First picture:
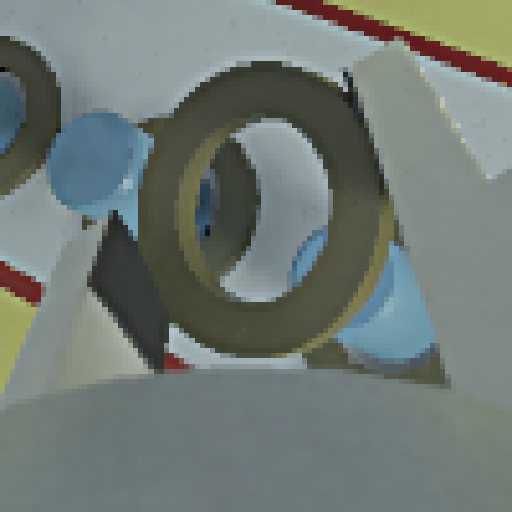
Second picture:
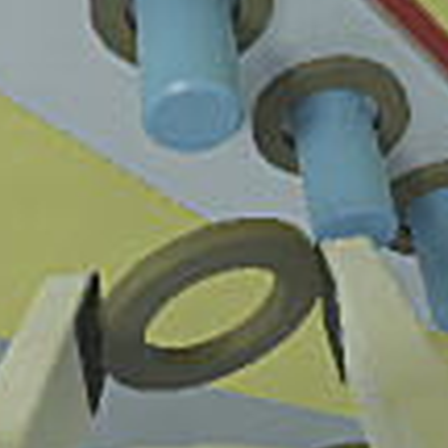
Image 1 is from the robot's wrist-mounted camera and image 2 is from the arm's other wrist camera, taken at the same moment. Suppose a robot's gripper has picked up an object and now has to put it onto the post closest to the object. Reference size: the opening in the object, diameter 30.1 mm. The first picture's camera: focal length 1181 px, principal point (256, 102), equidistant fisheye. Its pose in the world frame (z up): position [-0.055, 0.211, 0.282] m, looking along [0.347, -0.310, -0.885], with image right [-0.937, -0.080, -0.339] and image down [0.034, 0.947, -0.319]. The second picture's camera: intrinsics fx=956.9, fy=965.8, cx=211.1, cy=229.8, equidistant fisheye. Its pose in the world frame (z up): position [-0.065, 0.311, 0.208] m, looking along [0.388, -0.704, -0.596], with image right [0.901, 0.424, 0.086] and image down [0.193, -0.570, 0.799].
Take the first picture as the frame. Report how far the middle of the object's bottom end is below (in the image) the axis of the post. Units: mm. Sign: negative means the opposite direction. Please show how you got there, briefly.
Leading end at (267, 211), post at (344, 276)
Gap along the axis ≈ 46.2 mm
Pushed straight on, it lands at (344, 266)
Its miss has a component of 10.7 px toward the top of the picture
Scale that way ≈ 4.93 px/mm
Offset = 10.7 / 4.93 = 2.2 mm
Final answer: -2.2

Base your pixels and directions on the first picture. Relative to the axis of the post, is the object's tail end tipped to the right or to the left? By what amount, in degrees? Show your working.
Leading end at (267, 211)
10 mm back along its center line: (231, 207)
If it were straight, that would be at (246, 196)
The difference has a component of 16.7 px to the left
At about 6.05 px/mm, that's 16.7 / 6.05 = 2.8 mm
Its tail end leans asin(2.8 / 10) = 16° that way, so its leading end points to the right
Final answer: left, 16°

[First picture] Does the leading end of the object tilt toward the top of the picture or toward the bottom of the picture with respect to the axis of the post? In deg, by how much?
up, 8°
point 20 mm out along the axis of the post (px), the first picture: (314, 256)
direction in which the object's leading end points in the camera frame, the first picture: [0.58, 0.15, 0.80]
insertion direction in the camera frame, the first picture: [0.34, 0.32, 0.89]
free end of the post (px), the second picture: (193, 122)
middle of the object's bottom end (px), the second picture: (206, 300)
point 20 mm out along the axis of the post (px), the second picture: (200, 190)
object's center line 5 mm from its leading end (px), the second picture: (215, 320)
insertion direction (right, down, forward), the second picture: [-0.09, -0.80, 0.60]
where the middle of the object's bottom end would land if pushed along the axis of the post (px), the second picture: (189, 128)
